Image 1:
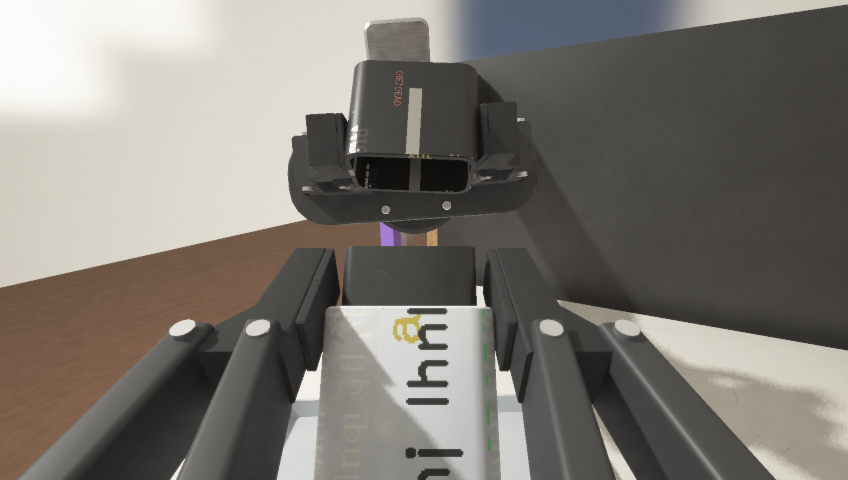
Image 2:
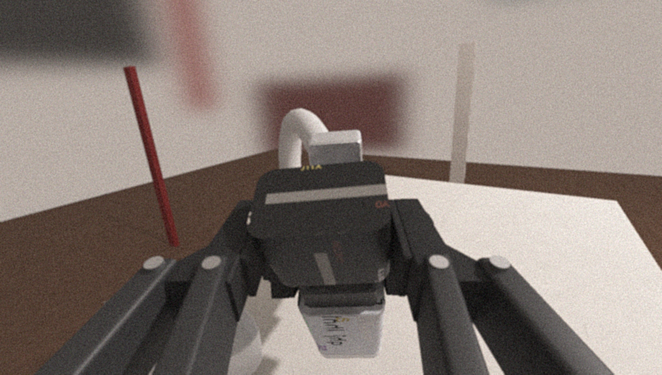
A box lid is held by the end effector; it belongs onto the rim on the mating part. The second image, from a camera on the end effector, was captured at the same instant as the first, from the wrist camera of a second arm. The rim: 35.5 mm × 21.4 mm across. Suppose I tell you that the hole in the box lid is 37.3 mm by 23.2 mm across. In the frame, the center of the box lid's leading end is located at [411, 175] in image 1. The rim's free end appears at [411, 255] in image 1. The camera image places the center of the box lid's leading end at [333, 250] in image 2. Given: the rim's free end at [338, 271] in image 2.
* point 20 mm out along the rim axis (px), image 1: [411, 191]
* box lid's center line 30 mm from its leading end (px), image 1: [415, 98]
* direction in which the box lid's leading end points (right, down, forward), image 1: [-0.04, 0.96, -0.29]
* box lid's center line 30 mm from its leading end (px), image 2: [319, 203]
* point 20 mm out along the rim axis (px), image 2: [334, 249]
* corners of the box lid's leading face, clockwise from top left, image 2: [285, 225], [383, 218], [391, 282], [276, 287]
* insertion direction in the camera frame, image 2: [0.10, 0.67, 0.73]
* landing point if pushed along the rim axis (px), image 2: [338, 282]
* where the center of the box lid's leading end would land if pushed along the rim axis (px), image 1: [410, 259]
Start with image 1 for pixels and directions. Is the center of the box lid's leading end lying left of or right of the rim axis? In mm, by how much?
0 mm
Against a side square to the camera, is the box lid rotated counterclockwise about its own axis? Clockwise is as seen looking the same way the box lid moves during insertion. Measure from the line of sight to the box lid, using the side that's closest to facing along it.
no
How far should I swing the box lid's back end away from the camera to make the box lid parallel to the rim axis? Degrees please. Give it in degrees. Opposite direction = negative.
-1.1
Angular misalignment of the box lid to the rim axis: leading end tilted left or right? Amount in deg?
left, 2.4°
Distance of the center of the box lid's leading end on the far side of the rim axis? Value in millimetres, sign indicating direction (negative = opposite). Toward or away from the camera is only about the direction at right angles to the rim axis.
5
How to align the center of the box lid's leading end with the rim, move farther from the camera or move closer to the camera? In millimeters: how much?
closer, 5 mm
